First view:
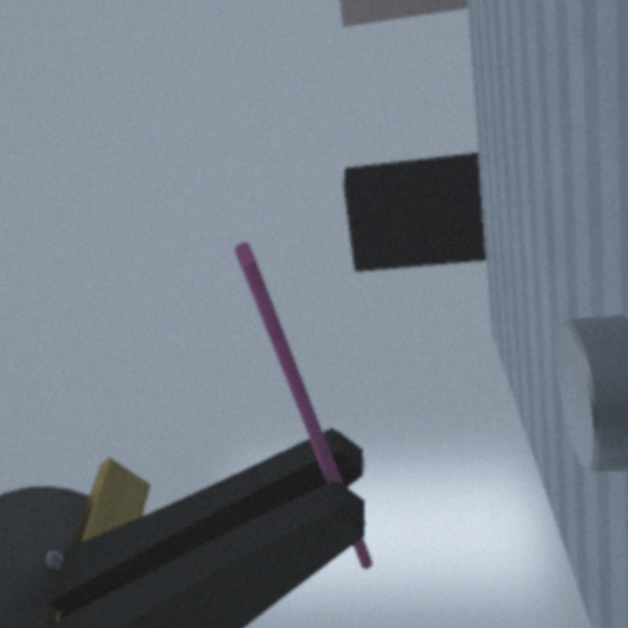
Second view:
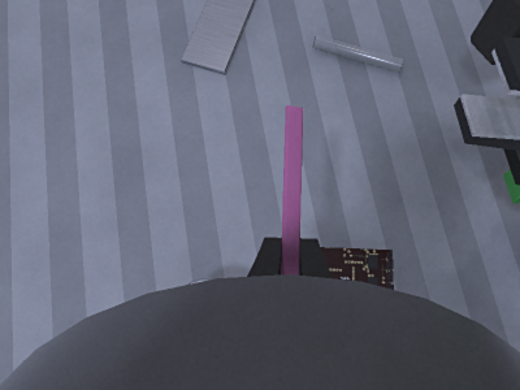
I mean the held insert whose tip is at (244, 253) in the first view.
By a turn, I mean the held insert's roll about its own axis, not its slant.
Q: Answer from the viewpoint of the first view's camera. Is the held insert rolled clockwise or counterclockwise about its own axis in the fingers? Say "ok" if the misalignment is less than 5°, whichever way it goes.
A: counterclockwise

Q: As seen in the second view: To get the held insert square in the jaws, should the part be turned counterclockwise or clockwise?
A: counterclockwise

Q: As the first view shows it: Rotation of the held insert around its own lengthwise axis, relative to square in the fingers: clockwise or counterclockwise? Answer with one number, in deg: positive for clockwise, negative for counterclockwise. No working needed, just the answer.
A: -18
